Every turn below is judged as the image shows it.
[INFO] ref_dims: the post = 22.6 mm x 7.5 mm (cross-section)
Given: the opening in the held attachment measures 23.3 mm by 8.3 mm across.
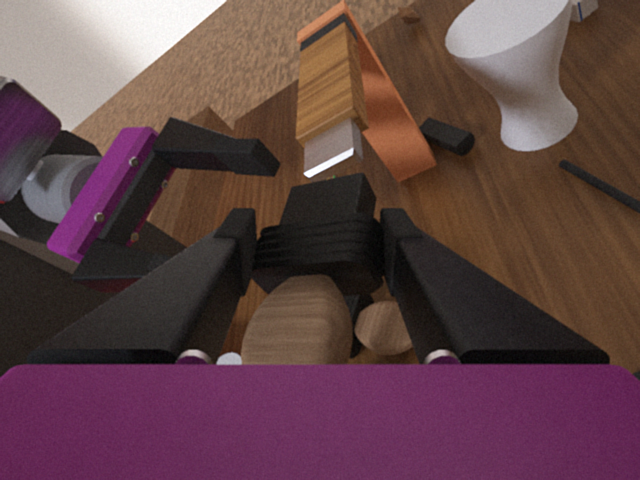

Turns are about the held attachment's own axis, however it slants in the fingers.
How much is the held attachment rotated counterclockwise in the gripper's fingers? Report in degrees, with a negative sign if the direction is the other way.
26
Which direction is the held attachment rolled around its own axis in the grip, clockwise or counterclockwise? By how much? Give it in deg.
counterclockwise, 26 degrees
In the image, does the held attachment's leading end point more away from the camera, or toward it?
away
